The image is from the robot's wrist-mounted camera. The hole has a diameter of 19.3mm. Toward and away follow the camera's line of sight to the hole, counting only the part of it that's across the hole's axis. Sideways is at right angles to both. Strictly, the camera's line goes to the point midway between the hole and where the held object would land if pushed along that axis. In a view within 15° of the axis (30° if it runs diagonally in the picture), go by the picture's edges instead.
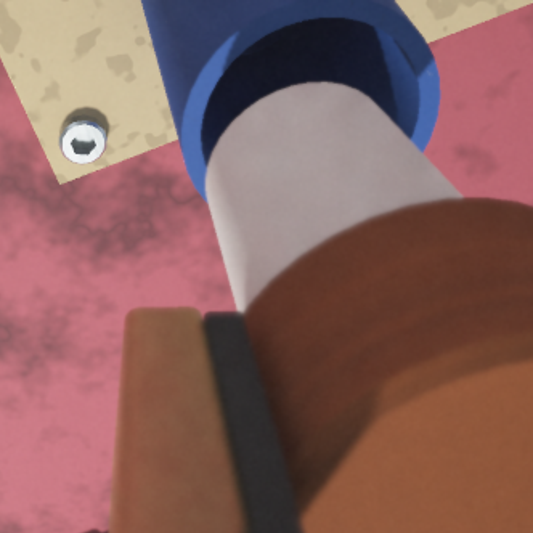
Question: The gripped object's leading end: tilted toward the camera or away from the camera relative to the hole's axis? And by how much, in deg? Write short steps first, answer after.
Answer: If it were straight, the gripped object would be seen about 33° from end-on
It's seen about 36° from end-on
Its back end leans 36 - 33 = 3° away from the camera, so its leading end points toward the camera
Final answer: toward, 3°

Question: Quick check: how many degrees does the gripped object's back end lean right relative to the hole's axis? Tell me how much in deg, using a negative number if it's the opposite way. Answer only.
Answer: 3
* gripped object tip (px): (298, 170)
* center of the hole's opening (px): (309, 124)
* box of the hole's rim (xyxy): [201, 17, 419, 217]
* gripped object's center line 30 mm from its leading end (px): (434, 417)
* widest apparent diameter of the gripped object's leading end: 198 px
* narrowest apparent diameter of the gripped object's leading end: 152 px
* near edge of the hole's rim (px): (268, 34)
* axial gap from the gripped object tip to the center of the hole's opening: 6.3 mm
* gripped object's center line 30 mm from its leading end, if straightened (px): (404, 412)
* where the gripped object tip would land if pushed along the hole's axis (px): (282, 135)
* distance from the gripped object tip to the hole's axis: 2.4 mm
